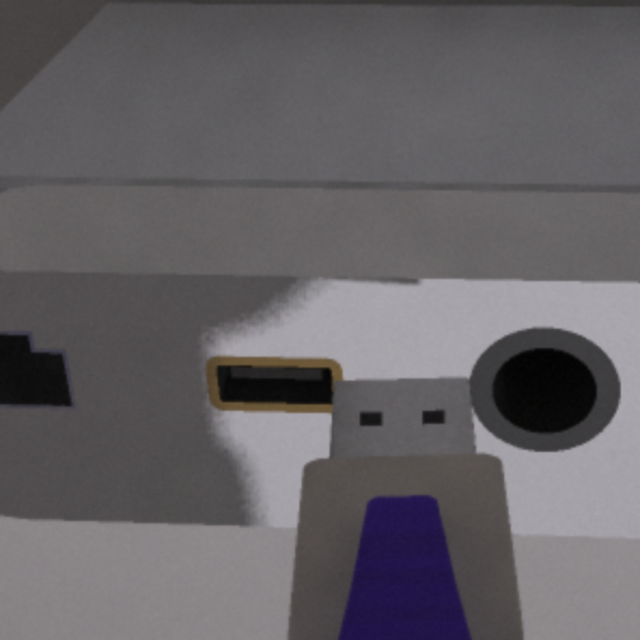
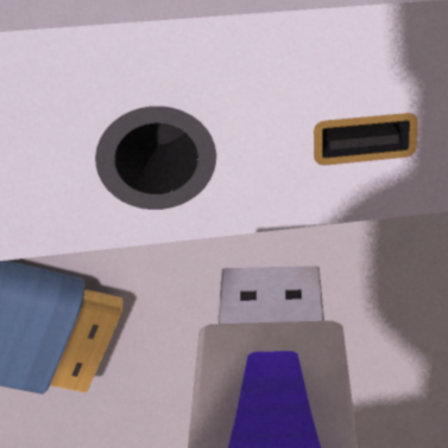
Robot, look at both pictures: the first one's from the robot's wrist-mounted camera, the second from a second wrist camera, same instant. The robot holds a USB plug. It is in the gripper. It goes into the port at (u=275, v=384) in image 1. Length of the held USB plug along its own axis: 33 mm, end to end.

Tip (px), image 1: (402, 397)
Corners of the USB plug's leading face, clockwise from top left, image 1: (333, 378), (469, 375), (468, 416), (335, 419)
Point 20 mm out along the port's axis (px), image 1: (231, 520)
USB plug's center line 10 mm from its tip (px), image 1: (403, 473)
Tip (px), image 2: (270, 280)
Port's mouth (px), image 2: (365, 139)
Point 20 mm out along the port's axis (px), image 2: (403, 220)
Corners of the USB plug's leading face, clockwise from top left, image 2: (221, 266), (319, 264), (318, 293), (222, 296)
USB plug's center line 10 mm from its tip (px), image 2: (271, 335)
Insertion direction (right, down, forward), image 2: [-0.17, -0.43, 0.89]
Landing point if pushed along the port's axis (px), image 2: (257, 213)
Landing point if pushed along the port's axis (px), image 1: (417, 305)
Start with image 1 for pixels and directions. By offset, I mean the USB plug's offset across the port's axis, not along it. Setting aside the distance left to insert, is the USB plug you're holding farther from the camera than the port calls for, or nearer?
Nearer
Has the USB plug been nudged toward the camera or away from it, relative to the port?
Toward it
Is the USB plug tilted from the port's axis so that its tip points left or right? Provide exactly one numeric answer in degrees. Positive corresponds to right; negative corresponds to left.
-6
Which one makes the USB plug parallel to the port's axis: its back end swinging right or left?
Left
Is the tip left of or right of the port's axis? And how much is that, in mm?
Right, 12.2 mm
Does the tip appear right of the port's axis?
Yes
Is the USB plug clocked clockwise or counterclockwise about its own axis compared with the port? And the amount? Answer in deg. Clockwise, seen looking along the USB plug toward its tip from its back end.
Clockwise, 1 deg
